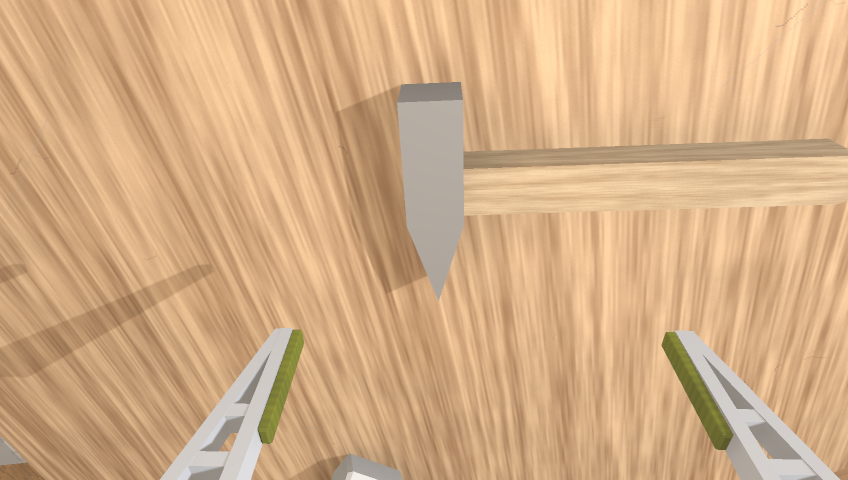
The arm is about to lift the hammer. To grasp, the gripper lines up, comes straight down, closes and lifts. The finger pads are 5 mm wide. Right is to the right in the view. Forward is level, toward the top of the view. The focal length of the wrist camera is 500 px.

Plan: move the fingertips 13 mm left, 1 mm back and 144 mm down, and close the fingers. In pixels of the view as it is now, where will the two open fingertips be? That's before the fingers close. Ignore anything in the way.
(344, 127) and (521, 126)

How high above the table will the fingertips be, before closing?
9 mm

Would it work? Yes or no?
Yes

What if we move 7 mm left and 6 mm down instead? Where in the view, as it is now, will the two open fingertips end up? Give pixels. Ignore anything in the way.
(280, 318) and (624, 320)

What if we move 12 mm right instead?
(353, 336) and (714, 338)
